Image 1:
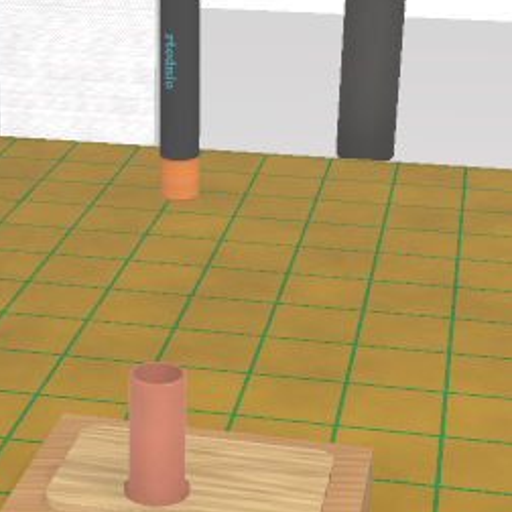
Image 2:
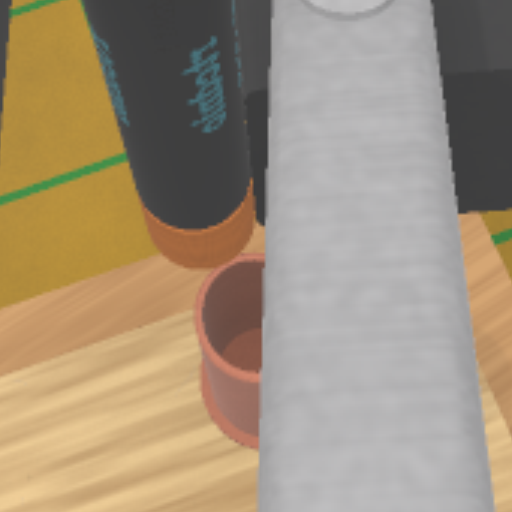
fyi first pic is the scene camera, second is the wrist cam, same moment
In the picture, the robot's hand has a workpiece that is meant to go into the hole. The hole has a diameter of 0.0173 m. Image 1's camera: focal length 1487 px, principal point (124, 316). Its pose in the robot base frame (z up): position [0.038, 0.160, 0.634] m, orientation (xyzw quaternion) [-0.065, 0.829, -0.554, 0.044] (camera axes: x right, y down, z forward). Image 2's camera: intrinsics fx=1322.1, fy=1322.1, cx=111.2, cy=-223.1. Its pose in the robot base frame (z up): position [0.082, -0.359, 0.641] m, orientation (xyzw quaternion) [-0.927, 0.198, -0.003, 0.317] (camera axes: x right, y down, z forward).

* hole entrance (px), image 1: (157, 373)
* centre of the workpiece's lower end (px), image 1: (179, 195)
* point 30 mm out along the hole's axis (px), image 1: (158, 292)
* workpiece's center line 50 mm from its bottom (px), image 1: (179, 46)
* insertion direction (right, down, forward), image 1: [0.00, 0.92, 0.38]
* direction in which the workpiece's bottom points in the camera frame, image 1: [0.01, 0.91, 0.41]
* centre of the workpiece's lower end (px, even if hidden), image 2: (201, 217)
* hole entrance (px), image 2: (256, 314)
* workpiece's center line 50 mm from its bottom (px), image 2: (163, 20)
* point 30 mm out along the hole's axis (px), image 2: (249, 258)
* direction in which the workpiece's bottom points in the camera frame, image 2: [0.12, 0.61, 0.78]
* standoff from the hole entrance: 64 mm
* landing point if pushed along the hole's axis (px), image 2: (227, 348)
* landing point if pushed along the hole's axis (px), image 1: (176, 370)
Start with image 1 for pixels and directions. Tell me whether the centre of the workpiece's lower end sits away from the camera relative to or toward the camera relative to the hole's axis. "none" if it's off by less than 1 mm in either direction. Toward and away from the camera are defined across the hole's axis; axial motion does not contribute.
away
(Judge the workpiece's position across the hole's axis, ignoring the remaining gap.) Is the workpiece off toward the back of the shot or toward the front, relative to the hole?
Toward the back
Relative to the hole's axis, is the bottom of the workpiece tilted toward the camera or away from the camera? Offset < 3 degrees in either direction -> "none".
none
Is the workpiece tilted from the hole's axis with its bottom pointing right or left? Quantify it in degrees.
right, 1 degree
